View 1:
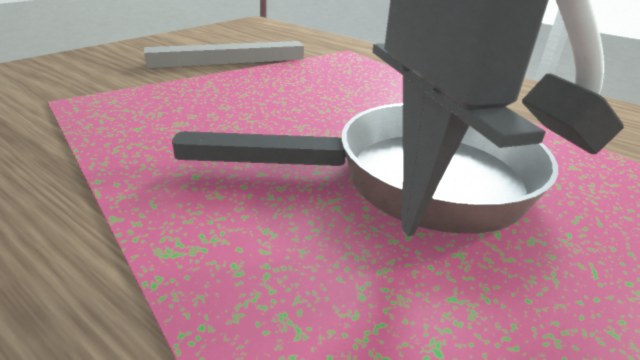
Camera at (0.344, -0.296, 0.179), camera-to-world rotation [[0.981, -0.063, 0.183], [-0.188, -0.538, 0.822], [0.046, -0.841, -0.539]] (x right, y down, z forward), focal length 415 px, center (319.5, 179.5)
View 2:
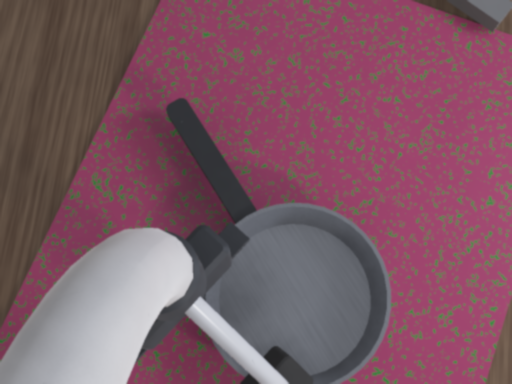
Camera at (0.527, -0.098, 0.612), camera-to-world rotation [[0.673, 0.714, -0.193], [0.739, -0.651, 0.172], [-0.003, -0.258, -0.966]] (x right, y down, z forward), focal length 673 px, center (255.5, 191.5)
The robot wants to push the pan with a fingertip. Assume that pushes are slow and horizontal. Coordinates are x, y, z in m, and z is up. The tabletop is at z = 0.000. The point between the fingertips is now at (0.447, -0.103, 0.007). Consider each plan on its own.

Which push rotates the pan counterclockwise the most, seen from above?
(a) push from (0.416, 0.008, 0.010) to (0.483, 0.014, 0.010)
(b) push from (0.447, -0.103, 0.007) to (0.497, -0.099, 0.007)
(b)

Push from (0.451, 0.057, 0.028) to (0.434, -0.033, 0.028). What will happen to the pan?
It slides, and turns counterclockwise by about 25° (seen from above).

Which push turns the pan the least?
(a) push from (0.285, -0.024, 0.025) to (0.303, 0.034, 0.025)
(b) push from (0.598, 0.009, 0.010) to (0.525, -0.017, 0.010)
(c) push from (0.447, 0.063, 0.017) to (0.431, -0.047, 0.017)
(b)
